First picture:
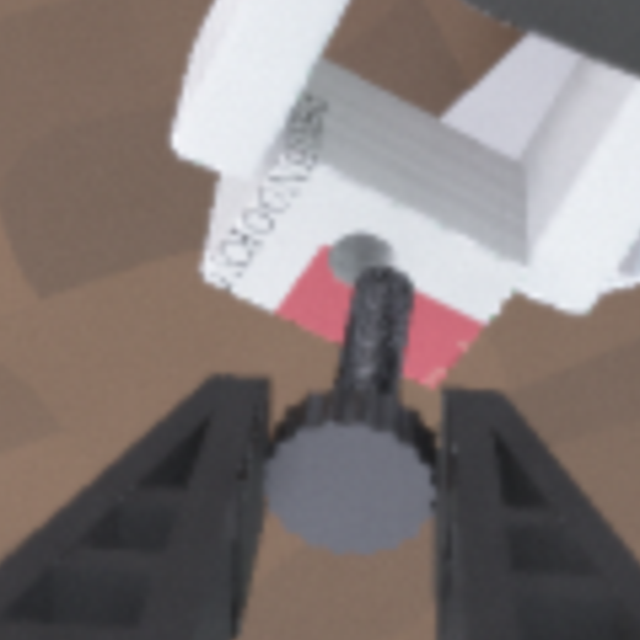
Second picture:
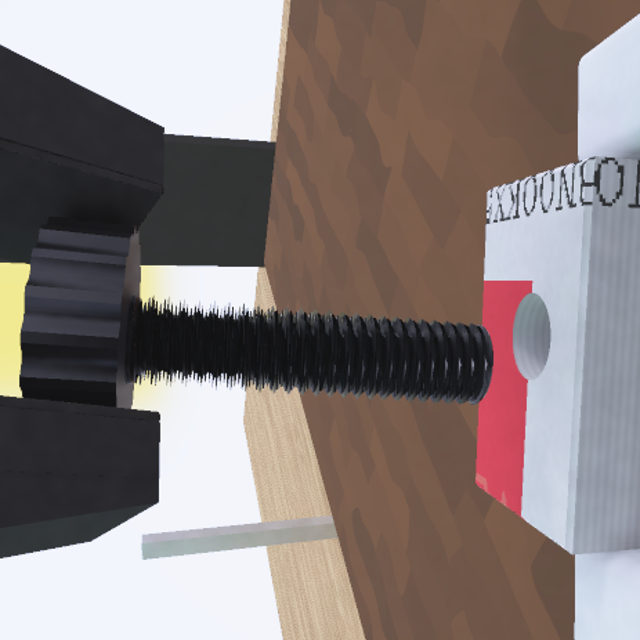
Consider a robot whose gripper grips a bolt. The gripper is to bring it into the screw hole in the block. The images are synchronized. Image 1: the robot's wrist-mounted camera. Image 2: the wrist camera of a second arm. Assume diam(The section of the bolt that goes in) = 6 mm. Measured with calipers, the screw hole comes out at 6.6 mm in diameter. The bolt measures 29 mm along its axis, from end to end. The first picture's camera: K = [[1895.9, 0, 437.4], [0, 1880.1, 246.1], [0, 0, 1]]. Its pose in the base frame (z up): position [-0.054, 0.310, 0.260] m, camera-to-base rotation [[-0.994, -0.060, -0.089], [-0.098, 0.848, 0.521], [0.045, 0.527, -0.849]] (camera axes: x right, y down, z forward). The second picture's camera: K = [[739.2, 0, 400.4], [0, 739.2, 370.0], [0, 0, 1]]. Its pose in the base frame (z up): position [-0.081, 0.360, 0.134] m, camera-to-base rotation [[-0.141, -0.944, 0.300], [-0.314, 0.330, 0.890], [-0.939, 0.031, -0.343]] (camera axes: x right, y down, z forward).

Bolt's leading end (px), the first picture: (384,289)
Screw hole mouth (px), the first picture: (362,260)
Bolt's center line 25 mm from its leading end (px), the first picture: (354,459)
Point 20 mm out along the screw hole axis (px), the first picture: (351,392)
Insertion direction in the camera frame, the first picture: [0.01, -0.58, 0.82]
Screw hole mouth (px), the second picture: (530,336)
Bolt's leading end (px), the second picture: (478,364)
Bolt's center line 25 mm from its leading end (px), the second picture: (113,338)
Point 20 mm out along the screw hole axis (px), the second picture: (262,333)
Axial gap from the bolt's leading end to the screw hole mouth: 4.6 mm
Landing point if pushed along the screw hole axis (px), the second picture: (535,364)
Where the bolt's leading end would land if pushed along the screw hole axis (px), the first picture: (386,261)

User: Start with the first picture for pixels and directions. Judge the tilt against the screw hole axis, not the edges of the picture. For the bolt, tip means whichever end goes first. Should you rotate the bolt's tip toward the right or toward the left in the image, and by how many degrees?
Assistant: Toward the left, 4°
